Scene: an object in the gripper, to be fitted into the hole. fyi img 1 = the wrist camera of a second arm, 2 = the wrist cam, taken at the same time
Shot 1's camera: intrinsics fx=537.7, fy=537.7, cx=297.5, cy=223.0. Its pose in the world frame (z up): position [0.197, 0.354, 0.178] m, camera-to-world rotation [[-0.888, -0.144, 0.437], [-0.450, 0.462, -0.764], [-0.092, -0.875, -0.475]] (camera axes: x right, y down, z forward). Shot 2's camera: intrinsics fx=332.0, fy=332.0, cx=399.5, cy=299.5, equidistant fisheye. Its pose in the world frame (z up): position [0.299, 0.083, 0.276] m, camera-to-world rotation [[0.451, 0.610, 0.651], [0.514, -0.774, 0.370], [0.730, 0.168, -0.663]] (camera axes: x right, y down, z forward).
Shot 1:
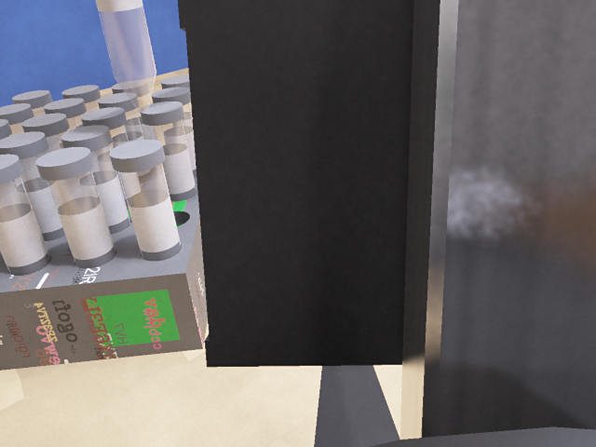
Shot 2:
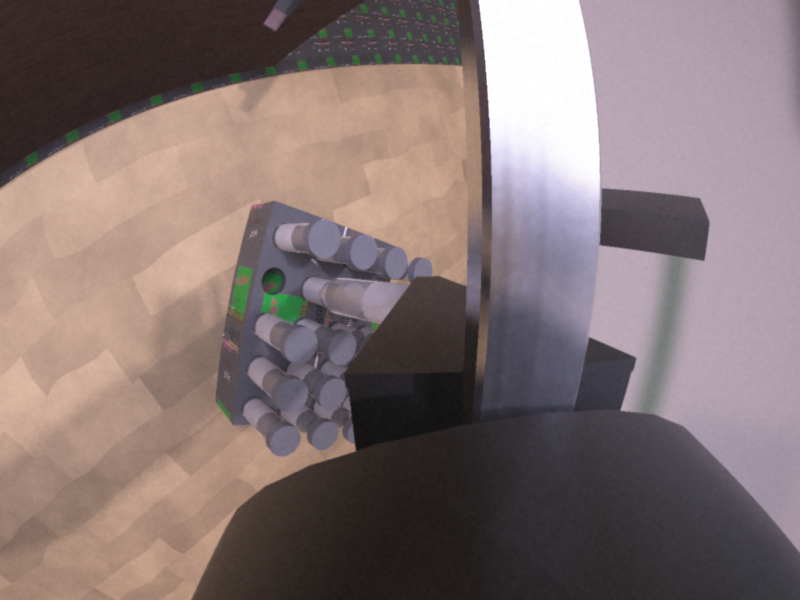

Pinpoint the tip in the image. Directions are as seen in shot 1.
(143, 110)
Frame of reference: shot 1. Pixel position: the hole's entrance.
(171, 219)
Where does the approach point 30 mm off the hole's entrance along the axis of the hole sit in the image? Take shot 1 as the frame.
(161, 174)
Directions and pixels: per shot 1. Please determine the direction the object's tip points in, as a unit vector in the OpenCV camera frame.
[0.06, 0.85, 0.52]
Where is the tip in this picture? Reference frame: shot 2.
(322, 293)
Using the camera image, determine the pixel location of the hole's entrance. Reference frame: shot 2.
(273, 281)
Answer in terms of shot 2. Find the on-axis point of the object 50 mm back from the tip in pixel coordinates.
(374, 301)
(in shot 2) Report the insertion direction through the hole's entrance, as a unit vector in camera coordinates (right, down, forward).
[-0.73, -0.17, 0.66]
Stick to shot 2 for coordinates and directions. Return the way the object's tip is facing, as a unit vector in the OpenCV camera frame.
[-0.72, -0.11, 0.68]
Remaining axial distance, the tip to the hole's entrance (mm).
69 mm
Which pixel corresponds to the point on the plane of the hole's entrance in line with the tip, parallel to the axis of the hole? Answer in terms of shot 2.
(275, 280)
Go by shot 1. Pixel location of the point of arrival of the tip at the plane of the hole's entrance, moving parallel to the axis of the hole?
(169, 220)
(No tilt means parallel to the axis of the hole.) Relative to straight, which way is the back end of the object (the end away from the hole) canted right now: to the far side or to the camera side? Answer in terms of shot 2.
Camera side
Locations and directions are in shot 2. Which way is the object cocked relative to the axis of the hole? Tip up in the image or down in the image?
Down
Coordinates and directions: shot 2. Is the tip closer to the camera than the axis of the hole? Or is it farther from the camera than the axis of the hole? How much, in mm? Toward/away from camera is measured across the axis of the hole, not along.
Farther, 1 mm
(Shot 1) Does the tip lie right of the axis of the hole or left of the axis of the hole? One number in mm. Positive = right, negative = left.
-2
